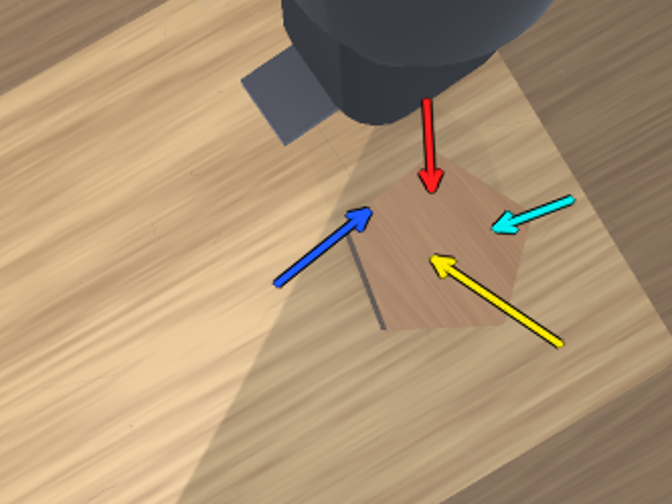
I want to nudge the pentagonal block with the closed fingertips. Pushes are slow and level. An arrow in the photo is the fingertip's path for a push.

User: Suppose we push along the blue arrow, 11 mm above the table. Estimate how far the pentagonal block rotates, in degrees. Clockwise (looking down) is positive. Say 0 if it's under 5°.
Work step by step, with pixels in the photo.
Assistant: The push goes from (277, 283) to (367, 212).
In the photo, it goes mostly right.
The center of mass is at (435, 251).
The push's line passes above the center of mass.
Pushing right, above the center of mass, turns it clockwise.
Answer: 24
